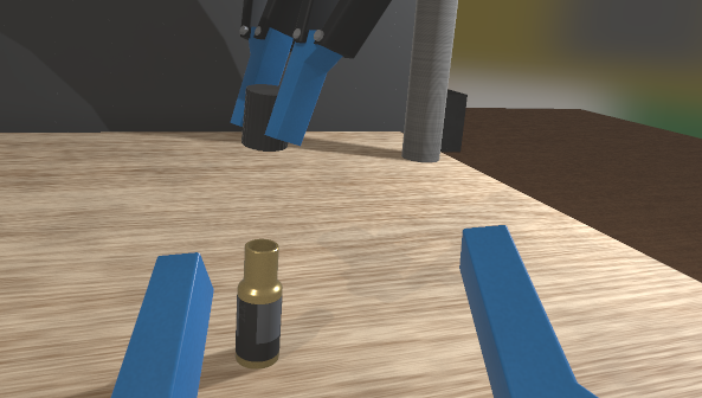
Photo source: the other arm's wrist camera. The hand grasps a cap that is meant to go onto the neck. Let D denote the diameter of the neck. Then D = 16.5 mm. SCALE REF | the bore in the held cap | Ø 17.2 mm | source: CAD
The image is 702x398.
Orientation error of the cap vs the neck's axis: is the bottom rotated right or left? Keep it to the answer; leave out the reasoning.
Left
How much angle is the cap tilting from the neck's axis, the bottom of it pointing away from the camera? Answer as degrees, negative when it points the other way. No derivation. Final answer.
5
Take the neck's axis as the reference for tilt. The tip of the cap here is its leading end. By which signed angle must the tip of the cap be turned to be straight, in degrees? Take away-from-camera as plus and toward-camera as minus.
-5°
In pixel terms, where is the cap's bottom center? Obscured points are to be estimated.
(264, 143)
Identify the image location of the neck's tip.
(261, 245)
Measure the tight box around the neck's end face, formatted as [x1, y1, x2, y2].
[244, 238, 279, 252]
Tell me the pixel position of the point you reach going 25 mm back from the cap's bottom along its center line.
(269, 91)
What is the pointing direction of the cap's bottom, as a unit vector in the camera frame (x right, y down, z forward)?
[-0.13, 0.95, 0.30]
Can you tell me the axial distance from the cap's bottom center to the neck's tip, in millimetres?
50.5 mm
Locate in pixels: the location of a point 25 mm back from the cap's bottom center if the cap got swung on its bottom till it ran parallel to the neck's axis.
(266, 90)
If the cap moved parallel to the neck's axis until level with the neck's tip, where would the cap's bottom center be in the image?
(260, 245)
